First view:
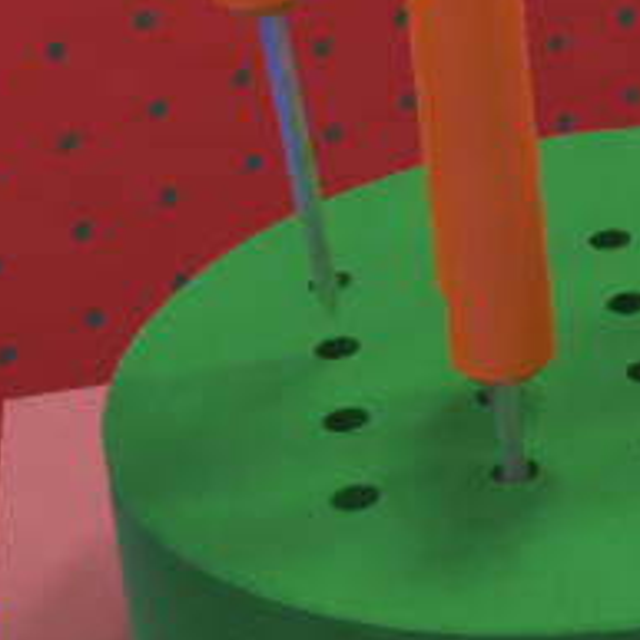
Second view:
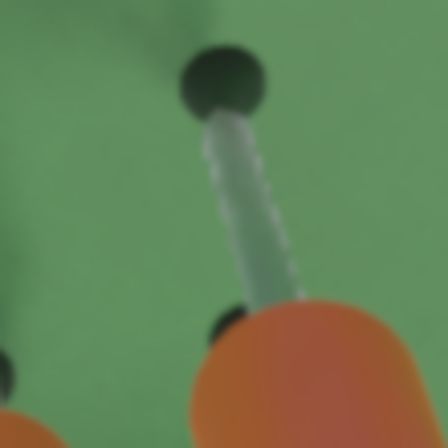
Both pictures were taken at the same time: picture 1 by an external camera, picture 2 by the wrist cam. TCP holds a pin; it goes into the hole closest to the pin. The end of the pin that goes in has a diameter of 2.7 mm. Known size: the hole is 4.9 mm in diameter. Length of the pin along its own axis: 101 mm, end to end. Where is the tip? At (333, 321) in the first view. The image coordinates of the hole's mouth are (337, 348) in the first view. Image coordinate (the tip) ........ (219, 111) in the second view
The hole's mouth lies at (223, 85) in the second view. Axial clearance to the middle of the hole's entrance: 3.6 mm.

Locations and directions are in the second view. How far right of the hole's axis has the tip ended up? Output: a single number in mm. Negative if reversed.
-0.6
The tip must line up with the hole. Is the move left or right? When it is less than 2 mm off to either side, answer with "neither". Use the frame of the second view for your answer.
neither
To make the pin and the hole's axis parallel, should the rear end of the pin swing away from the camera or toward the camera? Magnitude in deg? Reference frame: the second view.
4° away
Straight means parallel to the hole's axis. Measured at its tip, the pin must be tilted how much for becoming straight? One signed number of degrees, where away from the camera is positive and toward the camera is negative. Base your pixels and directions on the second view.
-4°
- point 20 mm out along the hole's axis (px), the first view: (318, 182)
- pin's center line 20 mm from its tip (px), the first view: (299, 157)
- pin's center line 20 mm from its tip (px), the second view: (258, 246)
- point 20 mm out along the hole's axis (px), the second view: (264, 242)
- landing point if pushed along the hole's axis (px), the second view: (212, 85)
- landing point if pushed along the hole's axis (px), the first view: (337, 350)
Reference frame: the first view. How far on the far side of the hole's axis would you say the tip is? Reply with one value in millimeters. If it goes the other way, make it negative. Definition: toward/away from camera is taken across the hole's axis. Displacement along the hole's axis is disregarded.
-0.6
